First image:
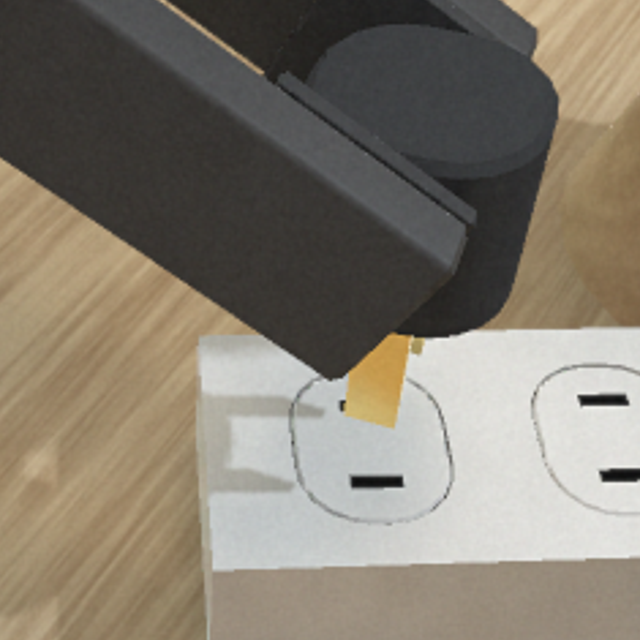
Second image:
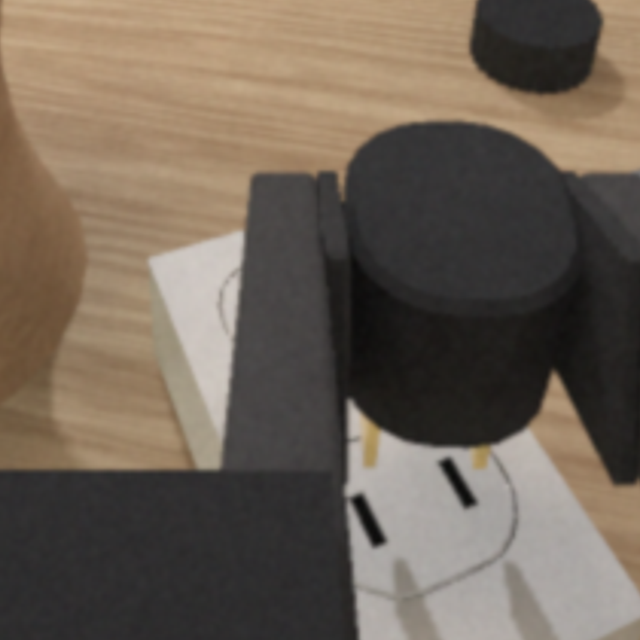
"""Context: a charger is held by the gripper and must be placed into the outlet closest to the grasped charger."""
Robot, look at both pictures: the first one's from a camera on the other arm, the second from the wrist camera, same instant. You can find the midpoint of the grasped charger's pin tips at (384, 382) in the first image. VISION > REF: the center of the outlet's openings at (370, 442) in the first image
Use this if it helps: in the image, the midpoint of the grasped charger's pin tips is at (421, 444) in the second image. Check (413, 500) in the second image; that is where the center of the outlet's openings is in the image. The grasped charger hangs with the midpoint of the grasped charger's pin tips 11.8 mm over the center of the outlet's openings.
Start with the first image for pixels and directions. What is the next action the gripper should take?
Turn the charger 23.1° anticlockwise, as seen from its upper end. Then slide it straight in.
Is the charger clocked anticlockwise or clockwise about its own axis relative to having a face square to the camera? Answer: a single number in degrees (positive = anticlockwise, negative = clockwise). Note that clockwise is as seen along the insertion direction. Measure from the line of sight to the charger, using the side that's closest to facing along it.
-8.6
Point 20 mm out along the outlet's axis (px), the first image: (393, 337)
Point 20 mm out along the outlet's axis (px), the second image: (429, 402)
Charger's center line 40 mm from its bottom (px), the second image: (460, 212)
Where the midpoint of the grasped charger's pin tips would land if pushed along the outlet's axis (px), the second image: (412, 500)
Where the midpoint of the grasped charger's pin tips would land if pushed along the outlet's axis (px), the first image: (371, 441)
